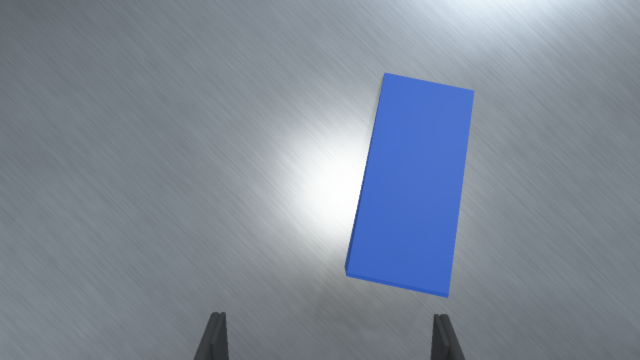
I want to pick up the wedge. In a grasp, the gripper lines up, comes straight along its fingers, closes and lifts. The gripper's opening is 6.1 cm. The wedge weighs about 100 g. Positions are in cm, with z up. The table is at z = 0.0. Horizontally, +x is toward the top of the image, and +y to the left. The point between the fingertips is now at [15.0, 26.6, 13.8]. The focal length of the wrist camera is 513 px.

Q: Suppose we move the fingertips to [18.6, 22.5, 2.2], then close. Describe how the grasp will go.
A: It's held firmly, and lifts cleanly.
